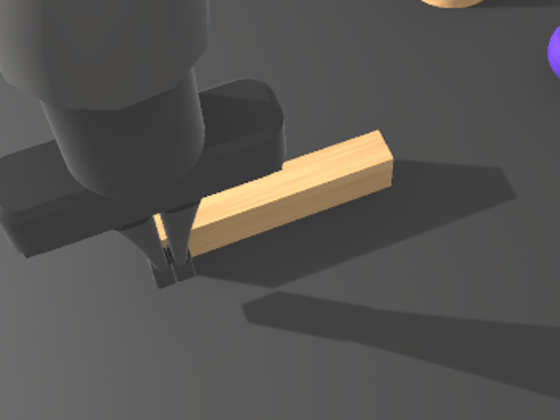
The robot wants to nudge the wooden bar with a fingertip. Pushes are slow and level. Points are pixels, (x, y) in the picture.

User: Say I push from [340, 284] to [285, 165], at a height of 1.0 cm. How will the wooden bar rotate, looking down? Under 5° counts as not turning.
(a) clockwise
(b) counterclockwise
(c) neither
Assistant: b
